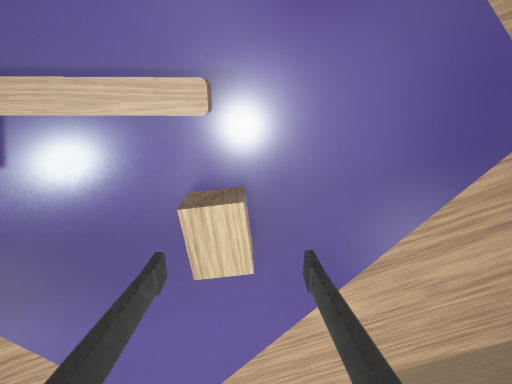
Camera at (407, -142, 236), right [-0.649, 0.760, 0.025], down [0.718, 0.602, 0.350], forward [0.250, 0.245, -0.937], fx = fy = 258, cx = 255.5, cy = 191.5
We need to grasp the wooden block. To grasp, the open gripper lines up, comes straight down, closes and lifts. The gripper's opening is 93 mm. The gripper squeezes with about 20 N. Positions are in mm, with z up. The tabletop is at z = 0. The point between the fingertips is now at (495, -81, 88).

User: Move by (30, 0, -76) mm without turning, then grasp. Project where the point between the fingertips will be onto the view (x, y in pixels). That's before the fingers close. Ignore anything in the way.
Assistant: (219, 235)

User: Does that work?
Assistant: Yes

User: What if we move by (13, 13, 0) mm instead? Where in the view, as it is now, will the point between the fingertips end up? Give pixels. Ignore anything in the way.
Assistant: (237, 285)

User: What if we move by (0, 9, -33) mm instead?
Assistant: (246, 244)
